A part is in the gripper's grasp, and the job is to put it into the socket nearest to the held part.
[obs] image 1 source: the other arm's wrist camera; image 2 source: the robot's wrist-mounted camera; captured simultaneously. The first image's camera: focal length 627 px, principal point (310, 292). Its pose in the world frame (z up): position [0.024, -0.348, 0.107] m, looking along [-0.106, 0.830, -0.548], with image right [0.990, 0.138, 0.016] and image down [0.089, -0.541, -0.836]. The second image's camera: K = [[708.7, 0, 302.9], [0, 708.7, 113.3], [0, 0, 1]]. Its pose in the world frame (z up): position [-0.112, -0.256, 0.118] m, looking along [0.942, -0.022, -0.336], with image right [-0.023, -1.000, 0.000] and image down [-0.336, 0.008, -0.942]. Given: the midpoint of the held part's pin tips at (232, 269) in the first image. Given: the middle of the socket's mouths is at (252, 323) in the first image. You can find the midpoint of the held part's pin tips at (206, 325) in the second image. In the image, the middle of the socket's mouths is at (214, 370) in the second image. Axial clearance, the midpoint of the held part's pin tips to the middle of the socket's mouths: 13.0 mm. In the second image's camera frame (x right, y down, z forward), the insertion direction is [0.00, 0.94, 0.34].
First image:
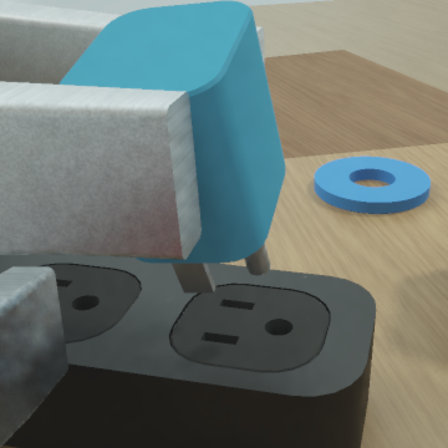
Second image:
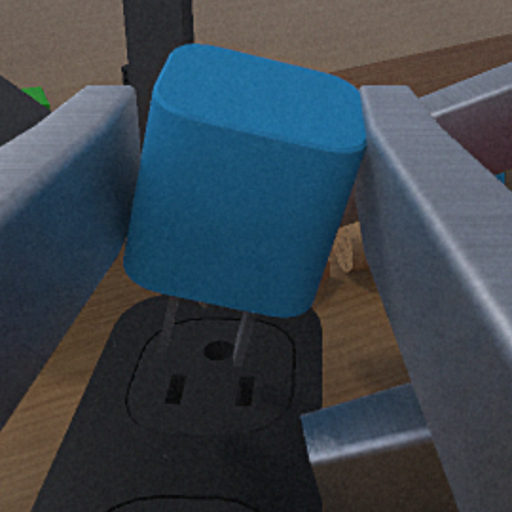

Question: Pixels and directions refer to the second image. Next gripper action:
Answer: Swing the part's top 13 deg left and 10 deg away from the camera, pivoting on its tip. Move the part 1.1 mm right and 3.7 mm away from the camera. Then guide it straight in.
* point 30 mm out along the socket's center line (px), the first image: (246, 194)
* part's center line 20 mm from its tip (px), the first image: (206, 191)
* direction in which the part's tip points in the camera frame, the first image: [0.15, 0.68, 0.72]
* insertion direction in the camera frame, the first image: [-0.02, 0.84, 0.55]
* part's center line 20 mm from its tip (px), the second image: (228, 236)
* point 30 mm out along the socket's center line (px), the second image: (207, 229)
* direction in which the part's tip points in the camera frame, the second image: [-0.25, 0.86, 0.44]
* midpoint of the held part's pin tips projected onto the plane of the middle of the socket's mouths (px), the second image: (209, 384)
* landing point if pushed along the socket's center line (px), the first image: (235, 320)
